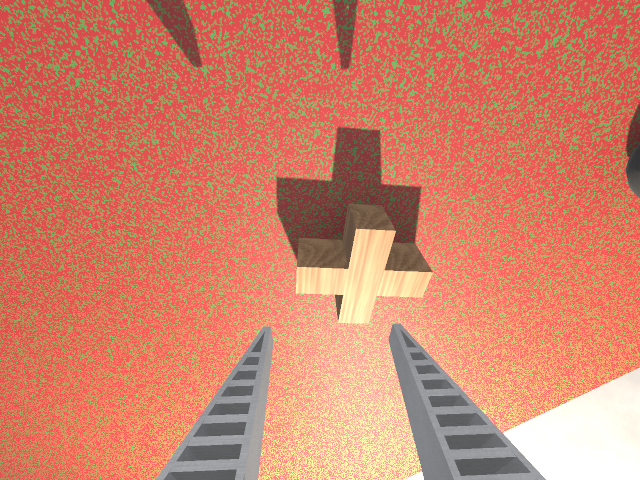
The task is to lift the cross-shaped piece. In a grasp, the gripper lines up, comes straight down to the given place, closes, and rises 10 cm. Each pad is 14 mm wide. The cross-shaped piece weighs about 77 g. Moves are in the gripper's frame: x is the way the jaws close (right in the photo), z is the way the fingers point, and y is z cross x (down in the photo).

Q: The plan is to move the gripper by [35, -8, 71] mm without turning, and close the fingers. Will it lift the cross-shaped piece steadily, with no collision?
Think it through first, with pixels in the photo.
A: Open fingertips: [330, 242] and [412, 241]
Their height above the table: 9 mm
Way in: a finger hits the cross-shaped piece at [329, 272].
Answer: No.

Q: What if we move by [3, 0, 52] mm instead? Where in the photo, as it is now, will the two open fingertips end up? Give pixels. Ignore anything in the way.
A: [285, 268] and [374, 266]

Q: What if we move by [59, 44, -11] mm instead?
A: [379, 396] and [482, 393]

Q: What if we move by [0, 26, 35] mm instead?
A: [282, 314] and [370, 312]

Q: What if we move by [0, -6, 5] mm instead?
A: [272, 318] and [389, 316]
